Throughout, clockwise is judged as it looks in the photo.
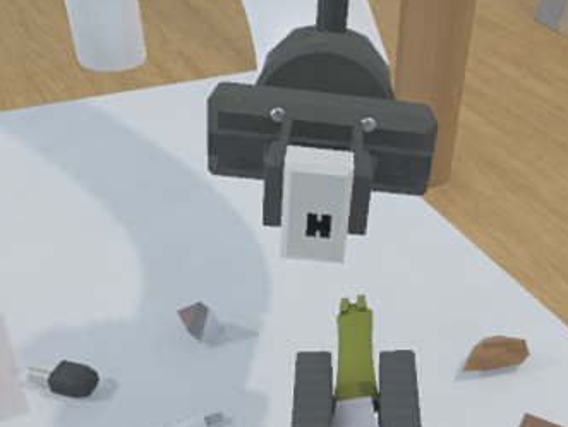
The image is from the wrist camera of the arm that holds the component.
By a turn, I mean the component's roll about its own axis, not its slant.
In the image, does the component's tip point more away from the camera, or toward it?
away
